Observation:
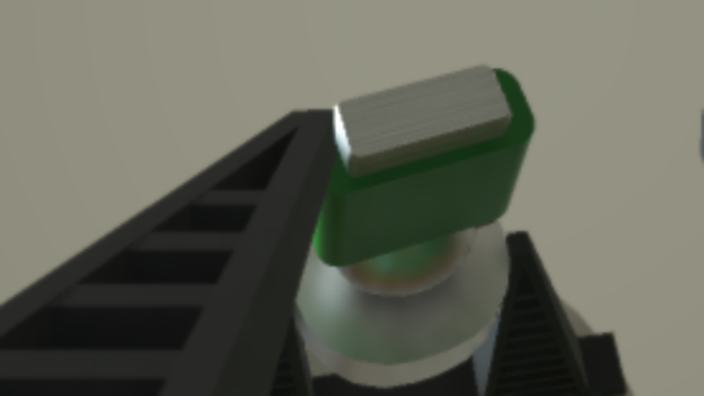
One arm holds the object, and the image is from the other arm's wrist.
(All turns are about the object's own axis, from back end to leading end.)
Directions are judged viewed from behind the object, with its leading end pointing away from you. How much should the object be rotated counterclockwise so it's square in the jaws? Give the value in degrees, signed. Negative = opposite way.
11
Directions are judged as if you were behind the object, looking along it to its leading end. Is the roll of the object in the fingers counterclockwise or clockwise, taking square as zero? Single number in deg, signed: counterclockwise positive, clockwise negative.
-11
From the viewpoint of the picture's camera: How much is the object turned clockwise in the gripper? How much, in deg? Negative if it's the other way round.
-11
